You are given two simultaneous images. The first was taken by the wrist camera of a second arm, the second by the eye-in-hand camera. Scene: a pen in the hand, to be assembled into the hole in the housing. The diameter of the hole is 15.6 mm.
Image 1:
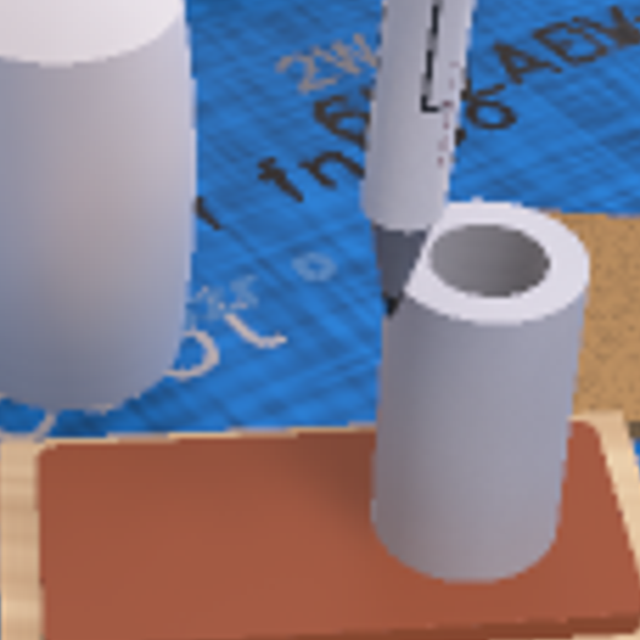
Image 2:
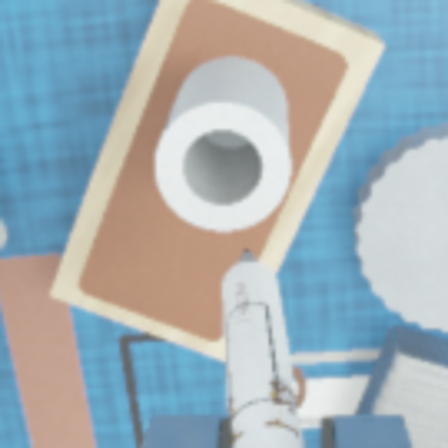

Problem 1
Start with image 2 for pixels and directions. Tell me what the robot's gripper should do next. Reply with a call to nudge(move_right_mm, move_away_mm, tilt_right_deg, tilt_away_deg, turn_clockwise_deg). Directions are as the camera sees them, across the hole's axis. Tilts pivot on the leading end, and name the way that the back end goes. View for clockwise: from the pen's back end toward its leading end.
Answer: nudge(-6.3, -16.7, -4, 1, 0)
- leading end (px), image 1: [389, 315]
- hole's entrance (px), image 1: [488, 259]
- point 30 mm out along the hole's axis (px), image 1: [508, 61]
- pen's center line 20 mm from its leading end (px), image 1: [405, 188]
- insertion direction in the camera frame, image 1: [-0.09, 0.77, 0.63]
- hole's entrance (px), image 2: [222, 167]
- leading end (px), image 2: [246, 250]
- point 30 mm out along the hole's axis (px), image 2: [214, 223]
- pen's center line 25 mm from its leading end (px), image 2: [251, 303]
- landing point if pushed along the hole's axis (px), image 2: [246, 250]
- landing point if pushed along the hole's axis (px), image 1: [389, 316]

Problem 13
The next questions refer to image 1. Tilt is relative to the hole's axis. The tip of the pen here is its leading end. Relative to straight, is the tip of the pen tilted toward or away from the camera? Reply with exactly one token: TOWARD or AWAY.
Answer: AWAY

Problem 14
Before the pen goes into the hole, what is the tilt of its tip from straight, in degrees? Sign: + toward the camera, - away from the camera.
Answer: -3°
